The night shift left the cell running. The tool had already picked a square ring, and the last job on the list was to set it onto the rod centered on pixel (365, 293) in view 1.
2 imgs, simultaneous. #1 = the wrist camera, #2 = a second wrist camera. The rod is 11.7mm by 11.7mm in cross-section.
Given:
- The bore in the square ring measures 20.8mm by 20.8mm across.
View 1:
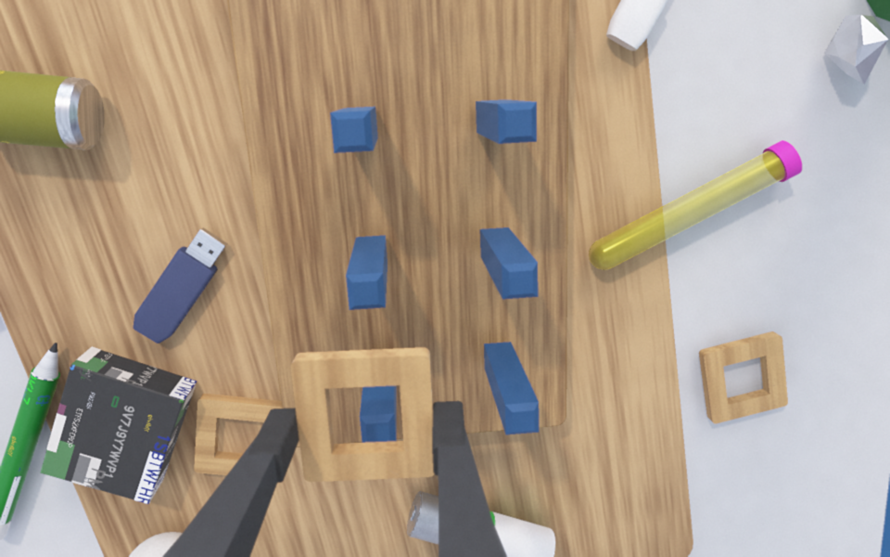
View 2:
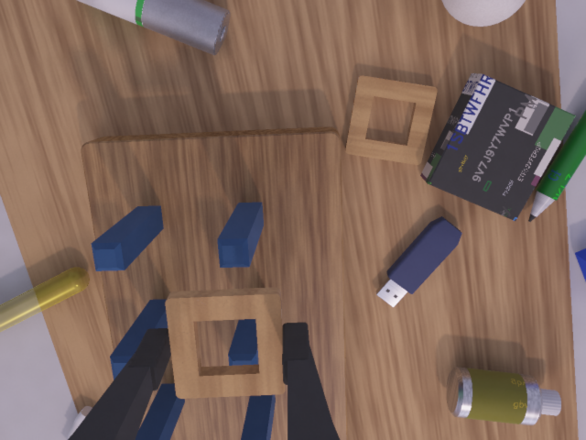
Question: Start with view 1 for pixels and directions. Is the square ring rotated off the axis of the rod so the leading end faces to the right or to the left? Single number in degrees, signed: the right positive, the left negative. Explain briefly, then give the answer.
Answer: Leading end at [367, 410]
10 mm back along its center line: [363, 428]
If it were straight, that would be at [365, 428]
The difference has a component of 2.2 px to the left
At about 3.66 px/mm, that's 2.2 / 3.66 = 0.6 mm
Its back end leans asin(0.6 / 10) = 3° that way, so its leading end points to the right
=> 3

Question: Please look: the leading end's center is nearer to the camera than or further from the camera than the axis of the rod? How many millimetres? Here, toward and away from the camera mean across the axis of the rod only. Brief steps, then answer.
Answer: View 1: leading end at [367, 410], rod at [365, 293]
View 2: leading end at [228, 339], rod at [242, 369]
Let g be the gap along the axis, d the offset away from view 1's camera, and s the offset to the right in view 1
s ≈ 4.4 mm
In view 1 it looks 33.4 mm out along the axis: 0.31 g + 0.95 d - 0.03 s = 33.4
In view 2 it looks -8.6 mm out along the axis: 0.55 g - 0.83 d + 0.09 s = -8.6
Solving: g = 24.7 mm, d = 27.2 mm
=> further, 27.2 mm

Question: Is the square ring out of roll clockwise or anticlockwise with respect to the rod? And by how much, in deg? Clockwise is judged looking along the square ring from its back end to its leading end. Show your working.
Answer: Across its leading end, its midline runs from [301, 413] to [432, 407]
Matched to the rod, that would run from [301, 413] to [432, 407]
So it's rolled about 0°
=> 0°

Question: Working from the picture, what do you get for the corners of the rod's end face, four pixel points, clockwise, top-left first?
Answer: [352, 282], [376, 280], [378, 304], [354, 305]

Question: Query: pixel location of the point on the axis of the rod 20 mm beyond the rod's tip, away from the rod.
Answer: [362, 314]

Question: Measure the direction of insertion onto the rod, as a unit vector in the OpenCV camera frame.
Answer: [-0.07, -0.28, 0.96]

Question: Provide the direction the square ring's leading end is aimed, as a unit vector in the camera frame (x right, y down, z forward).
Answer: [-0.01, -0.28, 0.96]

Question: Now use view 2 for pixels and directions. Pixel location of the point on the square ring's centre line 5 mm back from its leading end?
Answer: [227, 346]

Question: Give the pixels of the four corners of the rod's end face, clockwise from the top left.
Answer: [232, 360], [251, 360], [252, 377], [233, 377]

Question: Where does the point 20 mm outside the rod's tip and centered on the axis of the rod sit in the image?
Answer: [235, 398]

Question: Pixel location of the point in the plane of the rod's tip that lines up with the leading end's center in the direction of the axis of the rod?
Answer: [239, 307]

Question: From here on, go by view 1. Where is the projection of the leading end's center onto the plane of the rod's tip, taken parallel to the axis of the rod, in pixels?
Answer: [370, 373]
